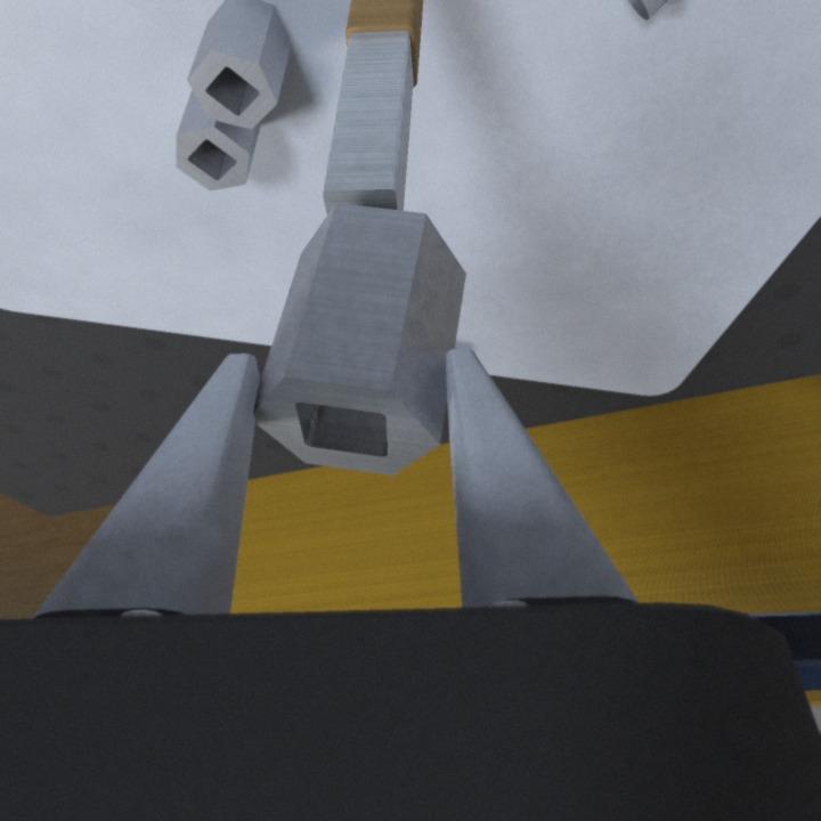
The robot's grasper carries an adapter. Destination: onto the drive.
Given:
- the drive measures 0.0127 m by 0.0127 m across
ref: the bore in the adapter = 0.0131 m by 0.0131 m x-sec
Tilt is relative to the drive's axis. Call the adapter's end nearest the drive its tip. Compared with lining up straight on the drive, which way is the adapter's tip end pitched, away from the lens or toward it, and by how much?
Toward the lens, 2°
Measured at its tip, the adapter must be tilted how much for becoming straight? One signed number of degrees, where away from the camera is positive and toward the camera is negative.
+2°
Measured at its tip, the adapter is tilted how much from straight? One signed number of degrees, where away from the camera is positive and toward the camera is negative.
-2°
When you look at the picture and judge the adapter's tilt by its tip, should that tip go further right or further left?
The tip should go further left.
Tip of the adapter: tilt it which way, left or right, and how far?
6° to the left
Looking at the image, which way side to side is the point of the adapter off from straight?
Right
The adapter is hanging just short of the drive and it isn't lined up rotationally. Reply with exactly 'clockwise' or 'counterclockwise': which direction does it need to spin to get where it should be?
counterclockwise
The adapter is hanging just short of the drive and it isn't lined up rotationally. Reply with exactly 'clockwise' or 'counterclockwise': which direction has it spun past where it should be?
clockwise
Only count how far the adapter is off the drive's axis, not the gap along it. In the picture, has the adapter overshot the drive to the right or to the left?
It has overshot to the right.
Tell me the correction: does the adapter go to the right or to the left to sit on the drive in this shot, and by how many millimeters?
To the left, 4 millimeters
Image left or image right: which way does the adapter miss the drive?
Image right
